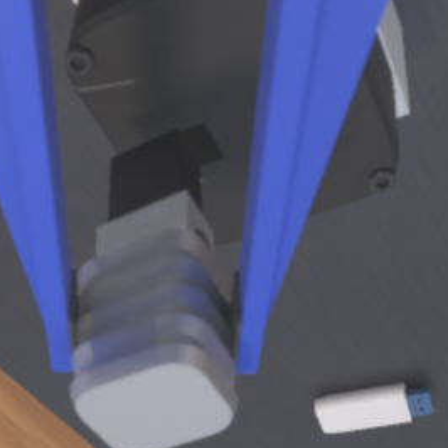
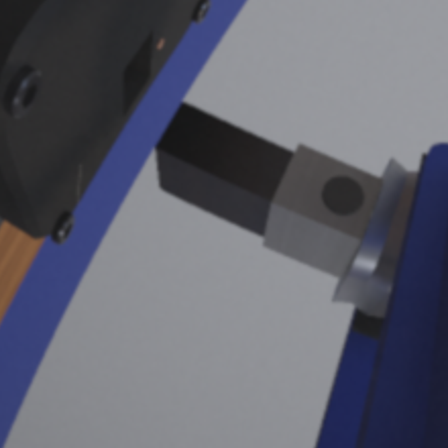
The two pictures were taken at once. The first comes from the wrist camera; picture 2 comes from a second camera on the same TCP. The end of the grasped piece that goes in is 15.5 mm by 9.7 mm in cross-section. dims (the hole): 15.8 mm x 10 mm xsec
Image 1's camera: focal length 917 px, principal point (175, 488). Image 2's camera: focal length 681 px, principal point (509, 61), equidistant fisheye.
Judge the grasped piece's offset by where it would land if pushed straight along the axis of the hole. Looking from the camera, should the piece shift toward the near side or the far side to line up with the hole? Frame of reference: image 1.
Far side
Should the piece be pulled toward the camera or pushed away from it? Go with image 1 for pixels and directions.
pushed
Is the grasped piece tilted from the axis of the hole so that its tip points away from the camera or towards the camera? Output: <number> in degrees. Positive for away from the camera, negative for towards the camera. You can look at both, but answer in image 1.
2
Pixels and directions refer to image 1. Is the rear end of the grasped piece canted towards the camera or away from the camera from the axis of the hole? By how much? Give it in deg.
Towards, 2°
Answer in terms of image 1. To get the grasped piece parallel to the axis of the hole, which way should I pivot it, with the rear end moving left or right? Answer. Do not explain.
Left
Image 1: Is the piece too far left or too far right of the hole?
left
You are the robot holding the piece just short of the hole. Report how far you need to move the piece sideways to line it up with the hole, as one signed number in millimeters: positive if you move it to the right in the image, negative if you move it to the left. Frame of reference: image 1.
+5 mm
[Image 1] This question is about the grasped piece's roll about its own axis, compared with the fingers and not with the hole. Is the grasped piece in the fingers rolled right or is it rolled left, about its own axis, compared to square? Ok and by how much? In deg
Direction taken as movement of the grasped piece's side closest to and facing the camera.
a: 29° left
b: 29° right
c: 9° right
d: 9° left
a
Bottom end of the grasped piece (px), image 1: (155, 159)
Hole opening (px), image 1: (181, 153)
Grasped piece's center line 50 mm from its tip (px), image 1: (154, 347)
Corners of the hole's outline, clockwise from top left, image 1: (138, 148), (204, 122), (224, 157), (160, 182)
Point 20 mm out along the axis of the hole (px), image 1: (175, 218)
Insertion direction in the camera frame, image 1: [0.07, -0.86, 0.51]
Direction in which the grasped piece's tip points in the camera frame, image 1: [-0.01, -0.84, 0.54]
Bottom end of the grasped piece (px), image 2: (169, 146)
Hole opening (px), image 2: (137, 74)
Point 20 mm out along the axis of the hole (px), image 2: (235, 127)
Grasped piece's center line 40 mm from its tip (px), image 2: (386, 241)
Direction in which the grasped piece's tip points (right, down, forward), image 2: [-0.90, -0.40, -0.16]
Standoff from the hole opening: 12 mm
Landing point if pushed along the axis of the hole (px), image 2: (112, 114)
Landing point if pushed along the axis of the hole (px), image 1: (159, 122)
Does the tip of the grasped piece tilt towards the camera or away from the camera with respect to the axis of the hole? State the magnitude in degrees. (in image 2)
Away, 4°
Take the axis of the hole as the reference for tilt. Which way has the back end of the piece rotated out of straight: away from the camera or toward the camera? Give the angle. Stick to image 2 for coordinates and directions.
Toward the camera, 4°
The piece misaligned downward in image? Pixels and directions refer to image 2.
Yes
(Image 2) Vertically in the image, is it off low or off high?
Low
